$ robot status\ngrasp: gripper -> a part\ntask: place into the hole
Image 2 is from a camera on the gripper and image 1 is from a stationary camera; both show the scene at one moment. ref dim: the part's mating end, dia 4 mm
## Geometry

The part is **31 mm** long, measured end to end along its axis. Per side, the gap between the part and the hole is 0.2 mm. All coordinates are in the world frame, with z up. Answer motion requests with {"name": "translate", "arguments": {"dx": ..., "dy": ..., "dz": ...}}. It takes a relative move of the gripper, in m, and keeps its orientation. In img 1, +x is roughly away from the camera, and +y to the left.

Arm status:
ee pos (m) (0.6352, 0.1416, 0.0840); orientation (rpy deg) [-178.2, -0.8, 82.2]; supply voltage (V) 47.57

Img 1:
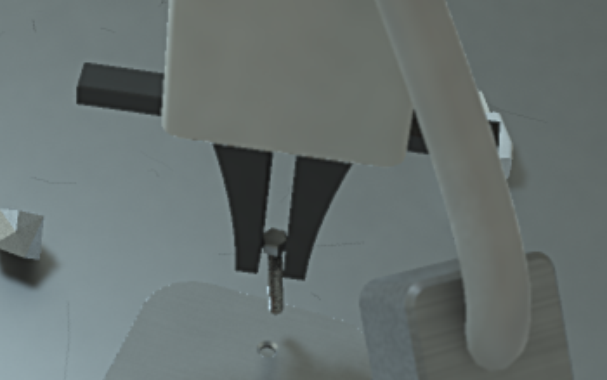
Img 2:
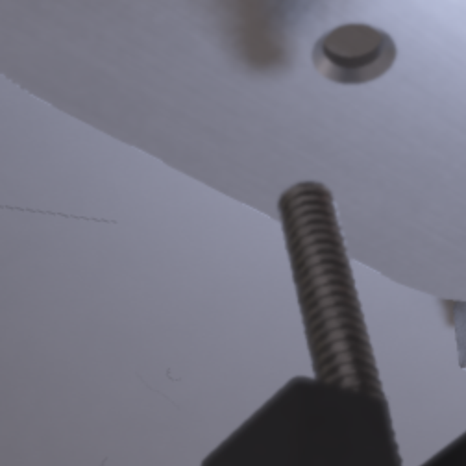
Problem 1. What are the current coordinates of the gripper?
(0.6352, 0.1416, 0.0840)
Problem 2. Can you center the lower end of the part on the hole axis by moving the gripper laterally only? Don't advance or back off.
{"name": "translate", "arguments": {"dx": -0.0059, "dy": 0.0018, "dz": 0.0000}}
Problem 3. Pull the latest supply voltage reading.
47.57 V
